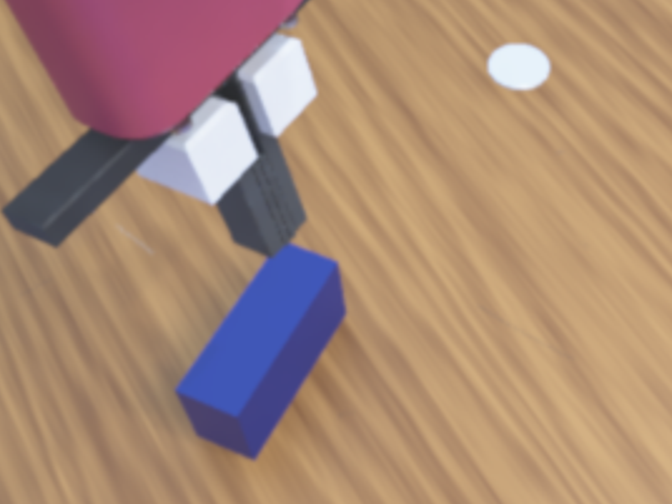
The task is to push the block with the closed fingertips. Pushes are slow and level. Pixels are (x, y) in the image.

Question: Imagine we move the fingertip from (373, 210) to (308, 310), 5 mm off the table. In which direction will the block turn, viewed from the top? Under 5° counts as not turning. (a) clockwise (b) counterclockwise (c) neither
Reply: c

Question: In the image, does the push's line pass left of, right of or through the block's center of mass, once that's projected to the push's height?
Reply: Through it

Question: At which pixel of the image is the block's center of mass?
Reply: (267, 348)

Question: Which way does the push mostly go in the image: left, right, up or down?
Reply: down
